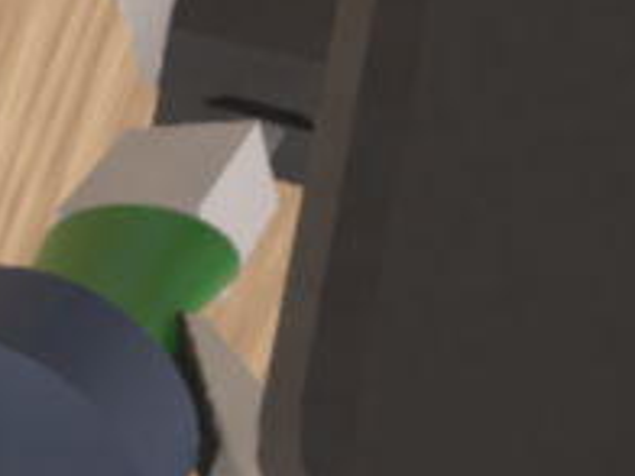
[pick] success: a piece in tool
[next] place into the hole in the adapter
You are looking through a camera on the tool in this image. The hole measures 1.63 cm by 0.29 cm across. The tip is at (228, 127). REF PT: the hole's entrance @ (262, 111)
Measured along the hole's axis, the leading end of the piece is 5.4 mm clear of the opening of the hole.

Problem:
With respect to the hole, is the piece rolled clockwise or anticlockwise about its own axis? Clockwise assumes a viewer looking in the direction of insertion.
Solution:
Anticlockwise

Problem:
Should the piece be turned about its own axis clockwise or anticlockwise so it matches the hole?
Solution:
Clockwise

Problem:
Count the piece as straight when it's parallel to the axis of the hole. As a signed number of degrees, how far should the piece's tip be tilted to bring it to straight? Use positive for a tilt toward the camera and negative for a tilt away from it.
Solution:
+12°

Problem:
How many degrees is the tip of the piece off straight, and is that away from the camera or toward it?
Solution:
12°, away from the camera

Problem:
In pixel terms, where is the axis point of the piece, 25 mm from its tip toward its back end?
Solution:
(174, 203)

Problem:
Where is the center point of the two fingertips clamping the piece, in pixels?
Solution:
(2, 330)

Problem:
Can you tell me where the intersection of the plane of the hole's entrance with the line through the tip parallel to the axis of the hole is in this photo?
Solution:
(233, 104)

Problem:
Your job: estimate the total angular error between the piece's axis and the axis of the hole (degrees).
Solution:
16
